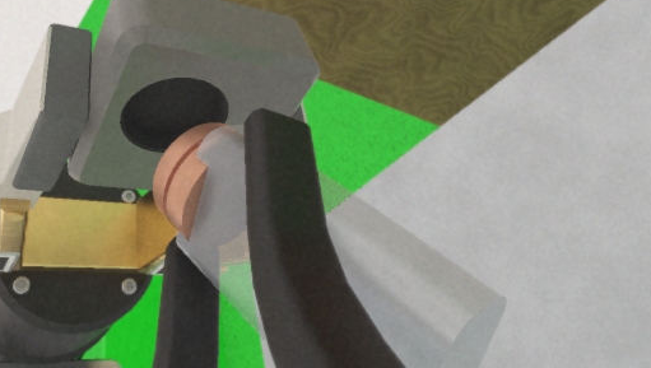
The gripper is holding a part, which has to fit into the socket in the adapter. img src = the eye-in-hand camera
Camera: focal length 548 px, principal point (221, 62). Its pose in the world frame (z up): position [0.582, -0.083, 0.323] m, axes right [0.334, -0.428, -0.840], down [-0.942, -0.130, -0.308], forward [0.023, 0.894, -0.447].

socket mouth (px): (175, 117)
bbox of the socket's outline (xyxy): [123, 79, 226, 151]
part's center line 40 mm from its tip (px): (401, 347)
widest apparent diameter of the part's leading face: 104 px
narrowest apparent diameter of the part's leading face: 67 px
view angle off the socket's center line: 48°
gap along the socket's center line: 17.4 mm
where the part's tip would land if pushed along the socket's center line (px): (181, 94)

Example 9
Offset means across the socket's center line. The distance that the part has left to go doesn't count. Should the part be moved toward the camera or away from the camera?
away from the camera

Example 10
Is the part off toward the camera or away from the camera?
toward the camera

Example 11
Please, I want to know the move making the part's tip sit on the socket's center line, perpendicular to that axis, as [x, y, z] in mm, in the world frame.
[-4.8, 3.5, -1.9]

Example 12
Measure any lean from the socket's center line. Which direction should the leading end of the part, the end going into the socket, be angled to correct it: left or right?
right

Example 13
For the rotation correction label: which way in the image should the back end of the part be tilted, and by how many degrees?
Left, 27°

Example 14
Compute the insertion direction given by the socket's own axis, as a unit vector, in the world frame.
[0.57, 0.82, 0.05]

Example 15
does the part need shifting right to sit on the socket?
no

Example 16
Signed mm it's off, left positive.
-2.0 mm

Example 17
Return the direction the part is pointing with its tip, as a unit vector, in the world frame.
[0.15, 0.94, 0.30]

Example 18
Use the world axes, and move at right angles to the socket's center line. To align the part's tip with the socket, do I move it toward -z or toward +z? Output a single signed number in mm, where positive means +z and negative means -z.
-1.9

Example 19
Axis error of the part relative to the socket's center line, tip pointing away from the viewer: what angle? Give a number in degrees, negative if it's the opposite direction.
12

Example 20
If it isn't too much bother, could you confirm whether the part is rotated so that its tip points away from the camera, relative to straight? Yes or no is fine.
Yes
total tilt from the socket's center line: 29°
